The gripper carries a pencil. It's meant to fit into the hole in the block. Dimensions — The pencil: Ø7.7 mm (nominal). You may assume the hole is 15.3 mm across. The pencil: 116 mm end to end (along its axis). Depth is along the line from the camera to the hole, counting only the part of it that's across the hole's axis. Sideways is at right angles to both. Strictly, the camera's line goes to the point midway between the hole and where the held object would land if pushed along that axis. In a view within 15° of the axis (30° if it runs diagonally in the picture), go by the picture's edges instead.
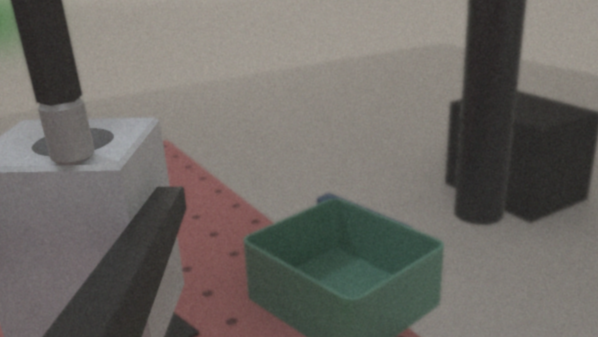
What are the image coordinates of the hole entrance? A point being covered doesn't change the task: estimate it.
(73, 141)

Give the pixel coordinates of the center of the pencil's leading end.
(73, 159)

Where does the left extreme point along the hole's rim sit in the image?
(31, 148)

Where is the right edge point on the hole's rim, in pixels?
(113, 134)

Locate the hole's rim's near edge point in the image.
(76, 154)

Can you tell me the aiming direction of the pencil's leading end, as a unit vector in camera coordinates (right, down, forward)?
[0.03, 0.90, 0.43]

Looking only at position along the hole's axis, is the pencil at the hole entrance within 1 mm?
yes

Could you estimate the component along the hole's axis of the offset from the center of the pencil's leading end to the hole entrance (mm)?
0 mm

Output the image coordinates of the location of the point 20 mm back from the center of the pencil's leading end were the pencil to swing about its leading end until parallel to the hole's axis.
(49, 51)

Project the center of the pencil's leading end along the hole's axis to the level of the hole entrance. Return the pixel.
(74, 159)

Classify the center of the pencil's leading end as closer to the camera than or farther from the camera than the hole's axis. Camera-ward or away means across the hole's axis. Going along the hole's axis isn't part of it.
closer

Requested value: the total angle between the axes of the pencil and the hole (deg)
1°
